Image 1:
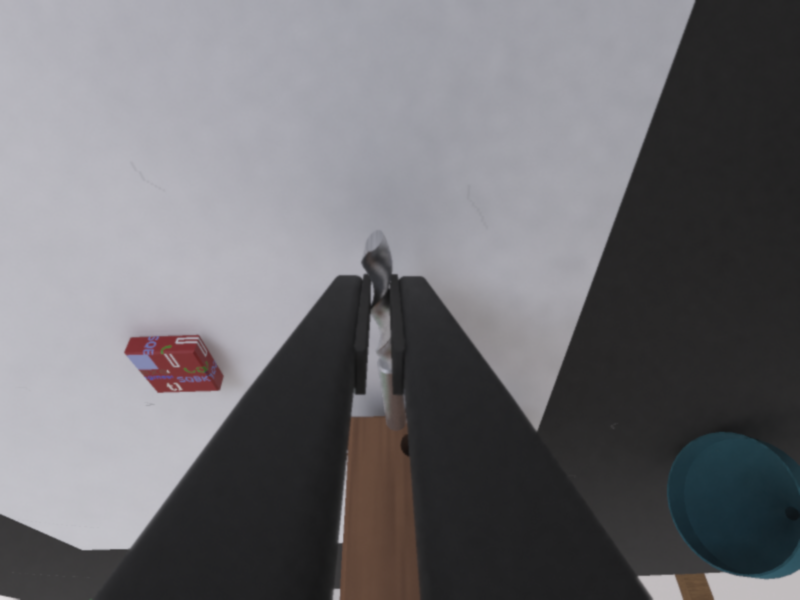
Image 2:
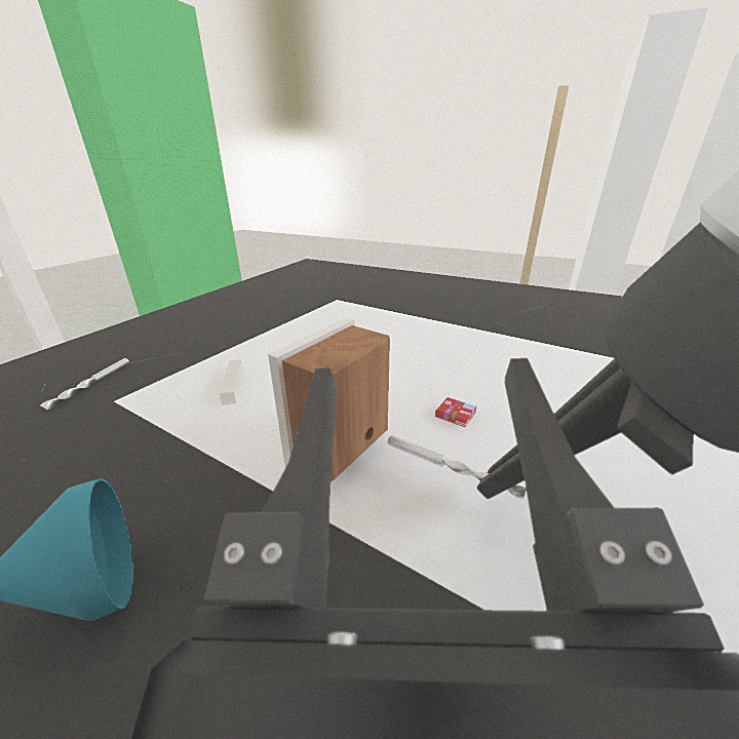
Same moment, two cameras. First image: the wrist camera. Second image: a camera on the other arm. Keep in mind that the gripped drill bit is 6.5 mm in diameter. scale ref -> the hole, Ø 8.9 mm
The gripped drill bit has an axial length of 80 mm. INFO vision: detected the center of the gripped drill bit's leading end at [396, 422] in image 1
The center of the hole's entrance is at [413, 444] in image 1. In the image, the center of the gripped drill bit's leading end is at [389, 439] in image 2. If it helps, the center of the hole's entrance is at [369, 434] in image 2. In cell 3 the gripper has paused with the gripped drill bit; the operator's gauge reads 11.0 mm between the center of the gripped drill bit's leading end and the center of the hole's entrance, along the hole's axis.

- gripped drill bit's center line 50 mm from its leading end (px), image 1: [385, 330]
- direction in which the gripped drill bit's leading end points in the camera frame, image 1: [0.06, 0.65, 0.76]
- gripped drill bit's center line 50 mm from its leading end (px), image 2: [468, 471]
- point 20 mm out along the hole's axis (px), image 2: [397, 447]
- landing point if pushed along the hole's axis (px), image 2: [374, 433]
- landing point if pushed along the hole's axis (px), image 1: [396, 436]
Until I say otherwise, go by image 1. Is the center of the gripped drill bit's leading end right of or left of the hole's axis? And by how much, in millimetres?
left, 5.9 mm
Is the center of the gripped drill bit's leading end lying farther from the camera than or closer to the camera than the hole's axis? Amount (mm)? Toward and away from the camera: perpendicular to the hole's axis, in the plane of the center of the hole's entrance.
farther, 2.6 mm
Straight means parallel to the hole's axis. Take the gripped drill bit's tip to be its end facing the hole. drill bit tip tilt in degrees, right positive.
3
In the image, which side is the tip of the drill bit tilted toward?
Right
